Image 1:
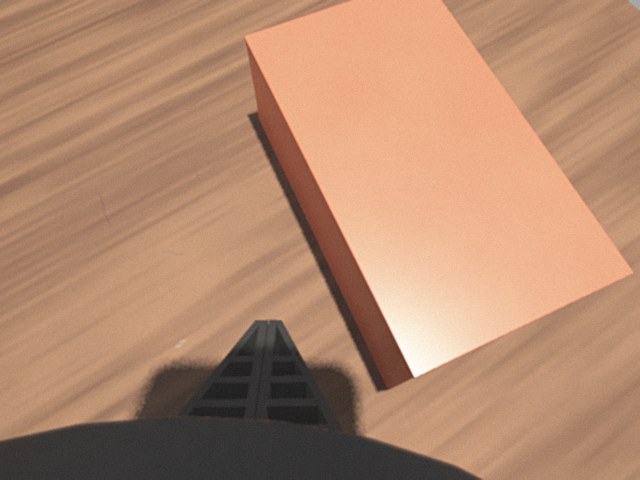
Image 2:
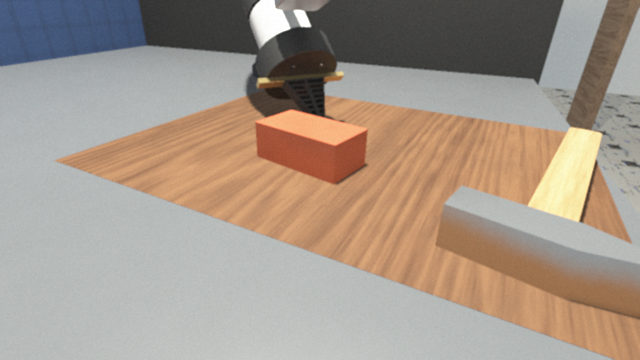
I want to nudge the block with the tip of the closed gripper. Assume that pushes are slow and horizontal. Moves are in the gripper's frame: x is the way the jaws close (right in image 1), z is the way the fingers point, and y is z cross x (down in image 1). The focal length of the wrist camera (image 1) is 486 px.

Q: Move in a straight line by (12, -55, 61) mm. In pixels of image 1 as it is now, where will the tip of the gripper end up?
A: (318, 49)

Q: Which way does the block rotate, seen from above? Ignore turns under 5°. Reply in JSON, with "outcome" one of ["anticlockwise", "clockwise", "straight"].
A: {"outcome": "clockwise"}
